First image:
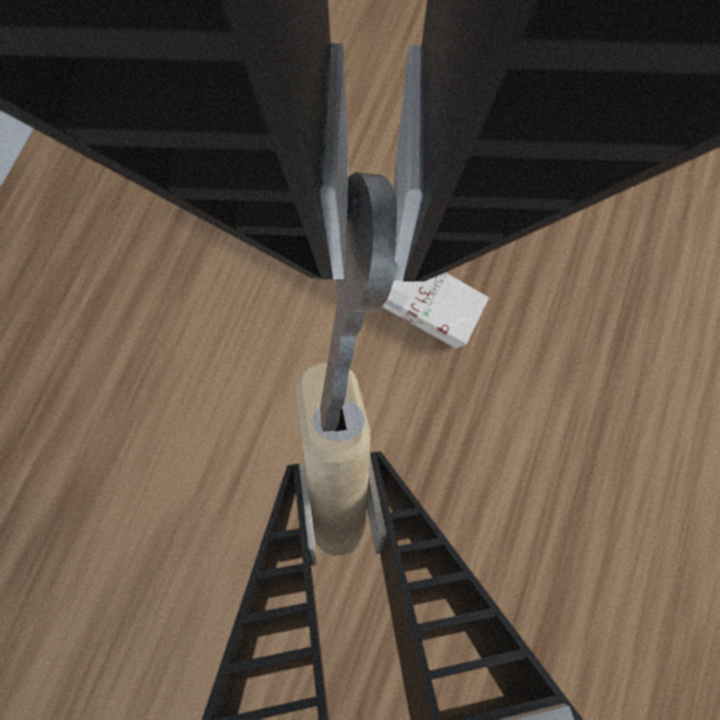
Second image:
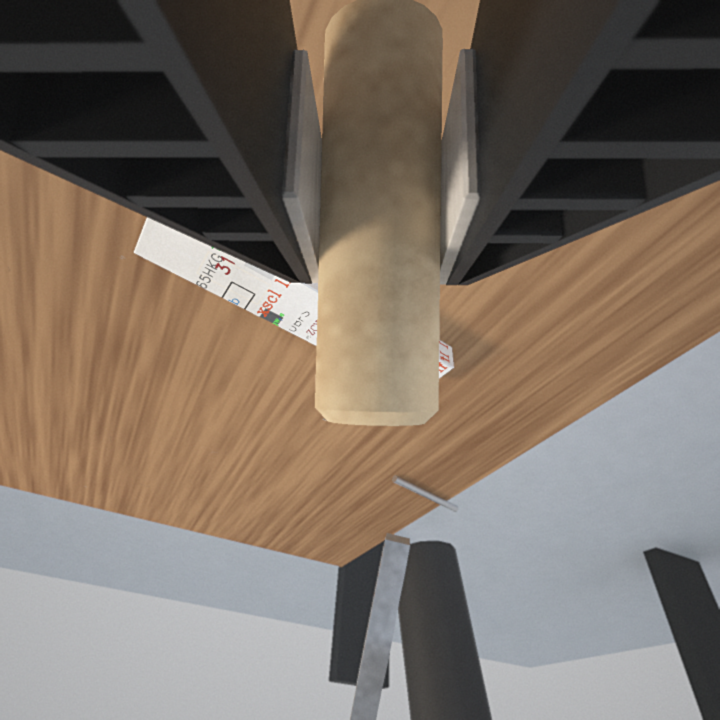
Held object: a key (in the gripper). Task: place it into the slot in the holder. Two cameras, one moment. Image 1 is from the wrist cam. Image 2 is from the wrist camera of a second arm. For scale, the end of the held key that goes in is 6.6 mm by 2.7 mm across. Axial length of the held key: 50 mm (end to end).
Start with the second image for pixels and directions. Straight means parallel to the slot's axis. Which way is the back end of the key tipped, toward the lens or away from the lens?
Away from the lens

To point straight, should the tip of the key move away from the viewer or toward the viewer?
away

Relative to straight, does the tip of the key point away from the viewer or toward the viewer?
toward

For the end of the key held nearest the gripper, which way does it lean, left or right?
left

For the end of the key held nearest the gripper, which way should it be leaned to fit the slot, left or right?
right

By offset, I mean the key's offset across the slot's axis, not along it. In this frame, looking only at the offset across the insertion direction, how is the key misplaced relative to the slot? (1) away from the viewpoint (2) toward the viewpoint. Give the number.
2

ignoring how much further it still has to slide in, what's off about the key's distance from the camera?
it's too close

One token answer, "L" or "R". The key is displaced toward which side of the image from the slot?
R

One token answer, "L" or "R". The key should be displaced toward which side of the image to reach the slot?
L
